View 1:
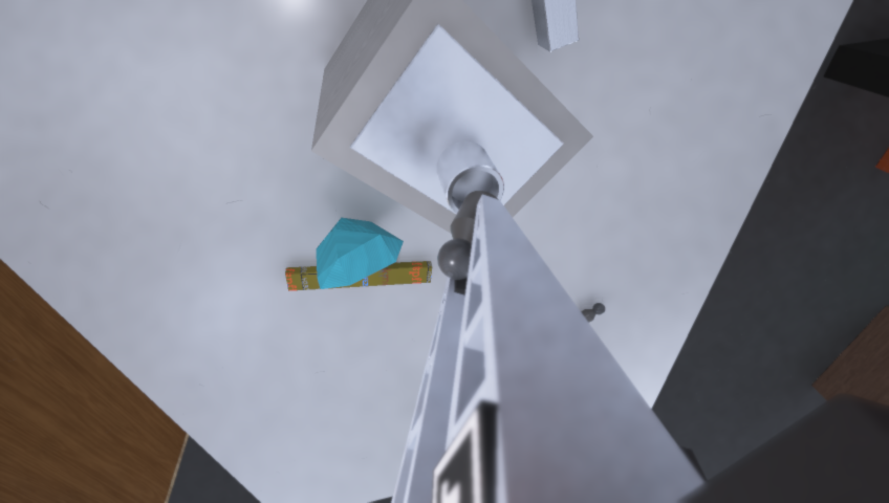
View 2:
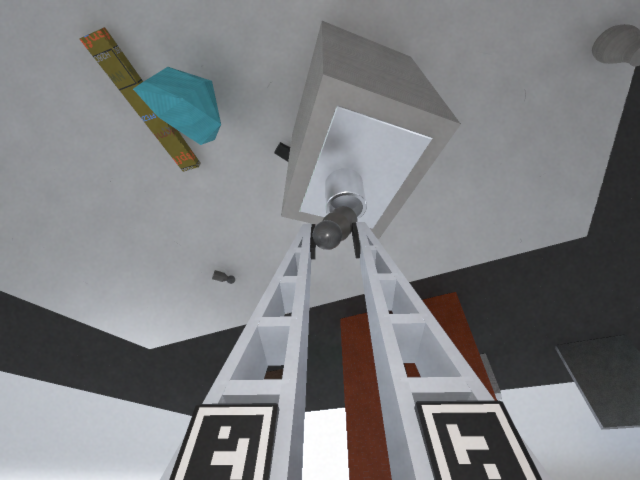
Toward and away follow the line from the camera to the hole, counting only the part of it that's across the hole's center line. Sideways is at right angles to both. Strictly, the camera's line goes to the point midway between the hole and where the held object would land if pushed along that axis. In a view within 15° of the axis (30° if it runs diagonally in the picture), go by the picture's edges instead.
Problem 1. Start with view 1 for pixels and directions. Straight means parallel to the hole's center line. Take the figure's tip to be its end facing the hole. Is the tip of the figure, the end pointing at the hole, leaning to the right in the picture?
Yes
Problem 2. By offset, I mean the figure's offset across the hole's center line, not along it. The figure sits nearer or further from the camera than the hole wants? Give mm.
Further, 2.6 mm.
